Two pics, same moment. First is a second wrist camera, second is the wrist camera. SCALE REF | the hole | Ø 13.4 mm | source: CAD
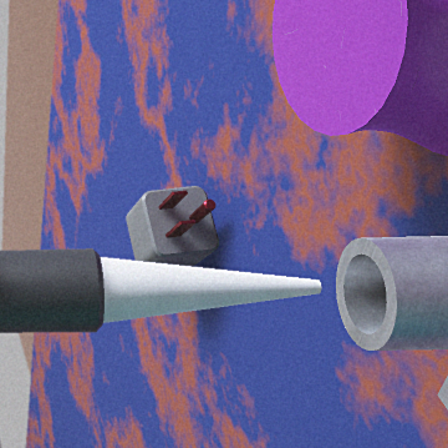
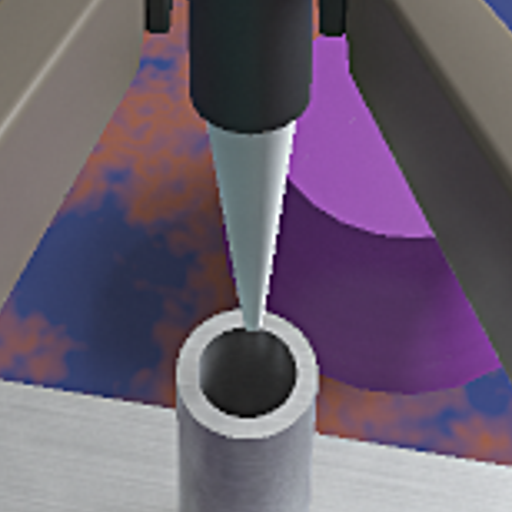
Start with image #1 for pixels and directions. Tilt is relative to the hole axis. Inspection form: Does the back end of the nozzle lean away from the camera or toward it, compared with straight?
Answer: The back end leans 3° away from the camera.
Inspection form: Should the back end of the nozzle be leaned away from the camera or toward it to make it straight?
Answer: The back end should be leaned 3° toward the camera.
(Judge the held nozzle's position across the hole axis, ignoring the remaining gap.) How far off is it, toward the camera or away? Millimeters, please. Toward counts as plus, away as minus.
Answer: -0.9 mm
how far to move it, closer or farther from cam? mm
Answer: closer, 0.9 mm
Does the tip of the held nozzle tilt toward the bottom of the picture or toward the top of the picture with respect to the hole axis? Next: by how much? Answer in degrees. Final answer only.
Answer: 0°
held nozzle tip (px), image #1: (318, 286)
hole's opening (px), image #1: (364, 293)
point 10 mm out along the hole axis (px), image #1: (303, 295)
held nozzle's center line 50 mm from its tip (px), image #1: (24, 291)
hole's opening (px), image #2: (247, 370)
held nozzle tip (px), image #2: (252, 324)
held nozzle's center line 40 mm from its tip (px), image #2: (250, 76)
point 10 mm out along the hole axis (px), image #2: (248, 318)
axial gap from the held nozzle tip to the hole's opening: 0.0070 m
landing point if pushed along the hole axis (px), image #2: (251, 360)
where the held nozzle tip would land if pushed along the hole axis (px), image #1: (360, 285)
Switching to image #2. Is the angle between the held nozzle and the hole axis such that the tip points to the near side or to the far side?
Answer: near side
